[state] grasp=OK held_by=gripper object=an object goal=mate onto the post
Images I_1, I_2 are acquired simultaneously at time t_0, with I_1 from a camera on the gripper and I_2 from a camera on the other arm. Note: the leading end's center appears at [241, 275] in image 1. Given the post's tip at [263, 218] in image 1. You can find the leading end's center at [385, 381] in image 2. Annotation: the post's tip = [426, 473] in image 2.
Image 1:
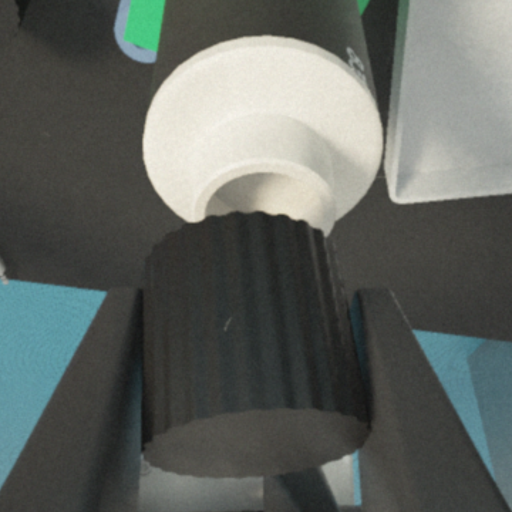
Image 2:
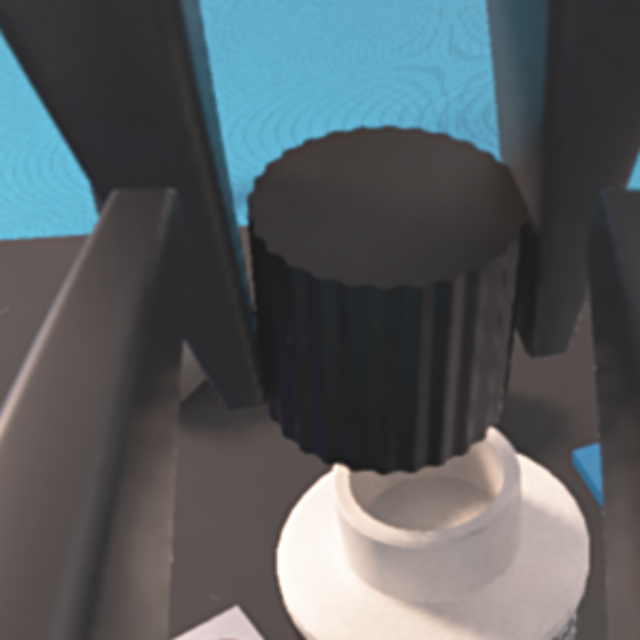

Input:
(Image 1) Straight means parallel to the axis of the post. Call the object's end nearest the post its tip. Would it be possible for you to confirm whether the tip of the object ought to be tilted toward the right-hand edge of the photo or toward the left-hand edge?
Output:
It ought to be tilted toward the right-hand edge.

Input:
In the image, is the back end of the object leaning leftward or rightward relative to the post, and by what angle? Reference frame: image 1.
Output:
Rightward, 5°
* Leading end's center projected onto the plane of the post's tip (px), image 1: [242, 208]
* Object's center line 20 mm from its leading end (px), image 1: [251, 379]
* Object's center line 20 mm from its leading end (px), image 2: [386, 271]
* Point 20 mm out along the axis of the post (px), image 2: [416, 371]

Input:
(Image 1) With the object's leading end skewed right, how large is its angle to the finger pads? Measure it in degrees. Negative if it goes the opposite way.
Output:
-5
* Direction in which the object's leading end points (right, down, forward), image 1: [-0.08, -0.89, 0.45]
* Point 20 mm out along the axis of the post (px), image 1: [265, 300]
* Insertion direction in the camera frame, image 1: [0.00, -0.85, 0.53]
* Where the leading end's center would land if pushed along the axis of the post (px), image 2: [394, 464]

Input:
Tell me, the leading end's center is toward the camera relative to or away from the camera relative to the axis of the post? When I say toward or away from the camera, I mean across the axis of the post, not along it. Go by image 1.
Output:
Toward

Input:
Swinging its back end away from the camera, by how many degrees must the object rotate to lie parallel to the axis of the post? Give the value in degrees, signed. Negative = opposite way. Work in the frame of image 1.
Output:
-5
